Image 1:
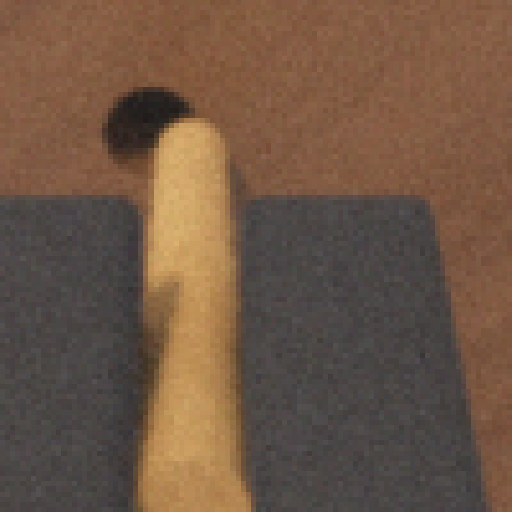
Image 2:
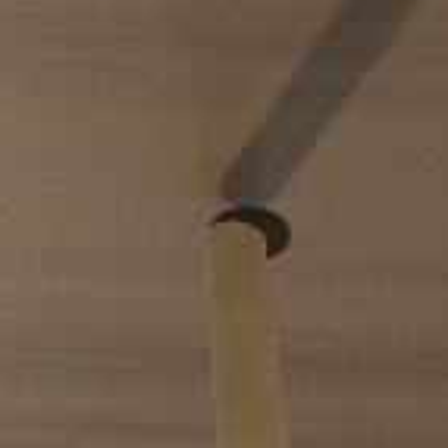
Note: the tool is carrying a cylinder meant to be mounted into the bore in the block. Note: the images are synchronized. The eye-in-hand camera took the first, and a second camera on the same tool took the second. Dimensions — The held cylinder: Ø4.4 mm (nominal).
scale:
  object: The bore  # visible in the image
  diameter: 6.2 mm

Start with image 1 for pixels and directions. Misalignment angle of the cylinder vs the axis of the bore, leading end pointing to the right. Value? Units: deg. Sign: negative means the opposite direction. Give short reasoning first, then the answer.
Leading end at (191, 154)
30 mm back along its center line: (191, 351)
If it were straight, that would be at (202, 407)
The difference has a component of 10.2 px to the left
At about 22.2 px/mm, that's 10.2 / 22.2 = 0.5 mm
Its rear end leans asin(0.5 / 30) = 1° that way, so its leading end points to the right
So: 1
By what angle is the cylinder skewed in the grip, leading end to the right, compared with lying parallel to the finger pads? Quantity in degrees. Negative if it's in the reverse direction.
0
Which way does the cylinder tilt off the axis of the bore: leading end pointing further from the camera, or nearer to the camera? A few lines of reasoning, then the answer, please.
Leading end at (191, 154)
30 mm back along its center line: (191, 351)
If it were straight, that would be at (202, 407)
The difference has a component of 54.2 px nearer to the camera
At about 19.97 px/mm, that's 54.2 / 19.97 = 2.7 mm
Its rear end leans asin(2.7 / 30) = 5° that way, so its leading end points further from the camera
So: further
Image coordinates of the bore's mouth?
(151, 132)
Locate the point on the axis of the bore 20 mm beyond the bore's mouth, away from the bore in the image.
(149, 274)
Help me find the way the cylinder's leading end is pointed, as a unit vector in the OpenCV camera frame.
[0.00, -0.17, 0.99]
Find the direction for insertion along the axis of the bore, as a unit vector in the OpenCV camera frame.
[-0.02, -0.26, 0.97]
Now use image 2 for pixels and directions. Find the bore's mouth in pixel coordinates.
(249, 234)
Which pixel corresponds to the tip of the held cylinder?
(234, 239)
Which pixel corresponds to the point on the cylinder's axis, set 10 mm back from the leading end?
(245, 361)
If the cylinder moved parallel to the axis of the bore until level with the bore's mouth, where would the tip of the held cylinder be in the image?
(230, 214)
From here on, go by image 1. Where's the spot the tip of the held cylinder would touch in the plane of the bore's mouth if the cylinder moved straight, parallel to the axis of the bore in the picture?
(191, 139)
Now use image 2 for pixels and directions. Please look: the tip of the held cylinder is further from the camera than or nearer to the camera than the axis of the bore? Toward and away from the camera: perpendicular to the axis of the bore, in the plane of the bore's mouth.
nearer
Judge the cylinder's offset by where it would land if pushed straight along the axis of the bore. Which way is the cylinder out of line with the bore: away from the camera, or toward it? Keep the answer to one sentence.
It is out of line toward the camera.
